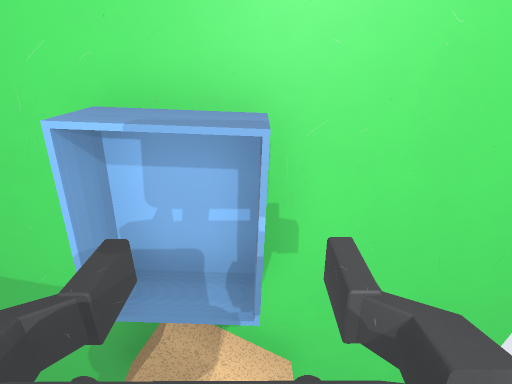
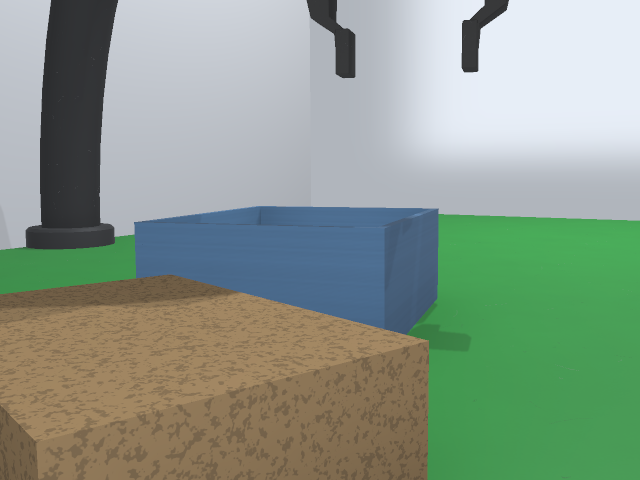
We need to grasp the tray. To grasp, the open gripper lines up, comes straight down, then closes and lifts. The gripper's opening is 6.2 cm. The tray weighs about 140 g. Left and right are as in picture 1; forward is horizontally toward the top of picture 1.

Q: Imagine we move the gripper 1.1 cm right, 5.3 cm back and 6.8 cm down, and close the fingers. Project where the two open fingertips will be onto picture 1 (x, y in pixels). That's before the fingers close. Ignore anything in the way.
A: [209, 266] and [313, 265]

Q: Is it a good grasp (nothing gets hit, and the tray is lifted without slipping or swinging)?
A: No
